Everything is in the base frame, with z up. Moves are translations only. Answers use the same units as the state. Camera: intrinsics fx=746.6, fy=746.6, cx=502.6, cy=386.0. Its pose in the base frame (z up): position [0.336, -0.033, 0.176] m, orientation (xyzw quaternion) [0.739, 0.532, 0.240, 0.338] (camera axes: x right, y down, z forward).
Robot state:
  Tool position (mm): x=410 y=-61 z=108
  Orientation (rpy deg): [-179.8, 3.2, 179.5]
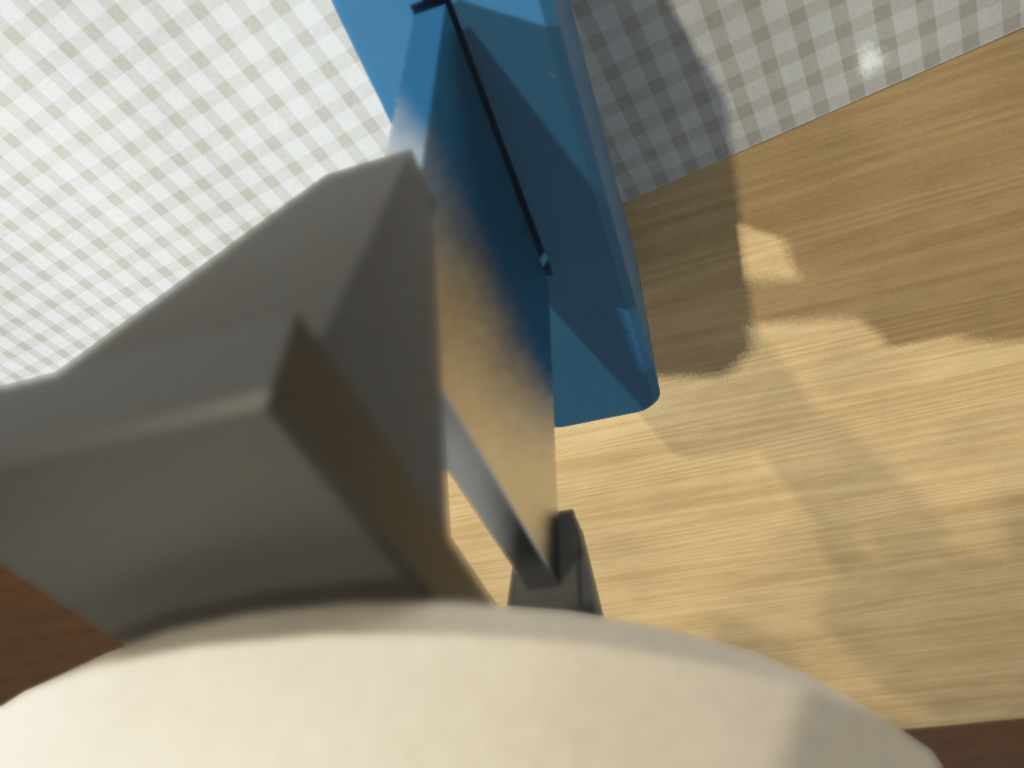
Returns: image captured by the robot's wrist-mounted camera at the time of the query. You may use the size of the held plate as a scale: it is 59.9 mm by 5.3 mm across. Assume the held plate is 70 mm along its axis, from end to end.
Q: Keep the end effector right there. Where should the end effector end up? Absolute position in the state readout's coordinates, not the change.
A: x=410 y=-61 z=108
